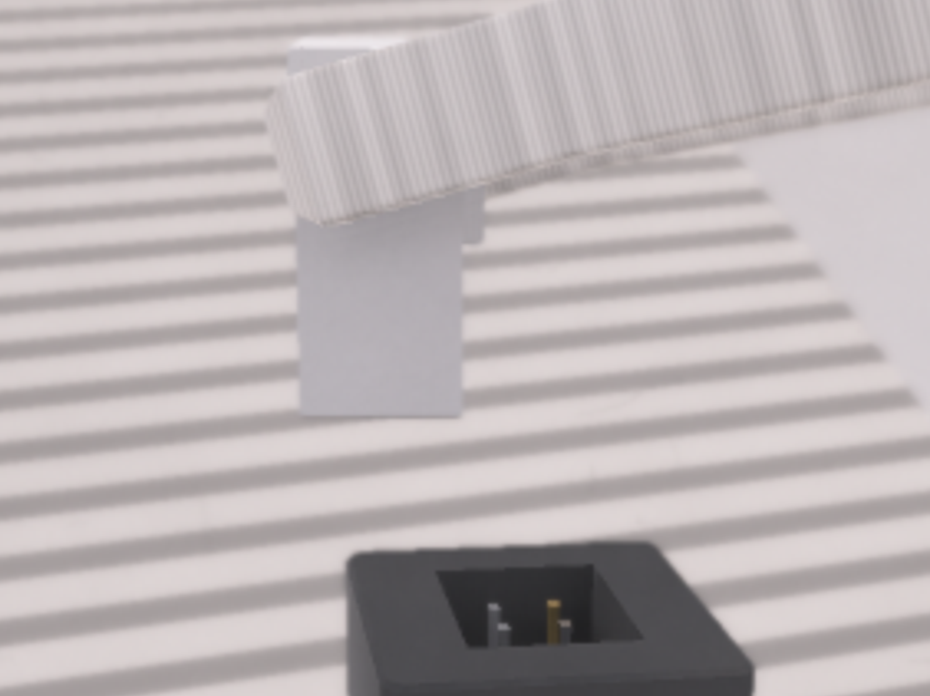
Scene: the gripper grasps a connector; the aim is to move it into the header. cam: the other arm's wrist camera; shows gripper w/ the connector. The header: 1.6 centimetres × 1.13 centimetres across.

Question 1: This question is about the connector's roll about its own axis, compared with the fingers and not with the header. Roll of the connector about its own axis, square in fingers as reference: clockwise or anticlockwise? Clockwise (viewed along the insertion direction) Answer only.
Anticlockwise
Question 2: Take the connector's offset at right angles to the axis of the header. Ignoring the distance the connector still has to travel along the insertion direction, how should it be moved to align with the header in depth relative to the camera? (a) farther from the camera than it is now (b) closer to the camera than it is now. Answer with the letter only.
b
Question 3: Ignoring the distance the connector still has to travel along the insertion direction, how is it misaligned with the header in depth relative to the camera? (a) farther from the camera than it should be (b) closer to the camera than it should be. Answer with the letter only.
a
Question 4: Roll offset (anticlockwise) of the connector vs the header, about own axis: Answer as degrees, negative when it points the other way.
-7.6
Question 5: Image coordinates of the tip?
(384, 395)
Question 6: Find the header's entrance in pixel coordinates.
(534, 603)
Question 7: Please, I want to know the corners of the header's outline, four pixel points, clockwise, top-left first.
(434, 570), (593, 564), (645, 640), (467, 648)
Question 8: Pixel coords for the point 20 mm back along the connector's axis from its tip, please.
(382, 105)
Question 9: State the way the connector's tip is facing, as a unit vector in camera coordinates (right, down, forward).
[-0.02, 0.96, 0.29]
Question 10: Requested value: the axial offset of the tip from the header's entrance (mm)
11 mm
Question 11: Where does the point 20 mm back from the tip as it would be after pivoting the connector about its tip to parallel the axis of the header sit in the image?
(382, 105)
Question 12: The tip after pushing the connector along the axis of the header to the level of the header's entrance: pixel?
(385, 549)
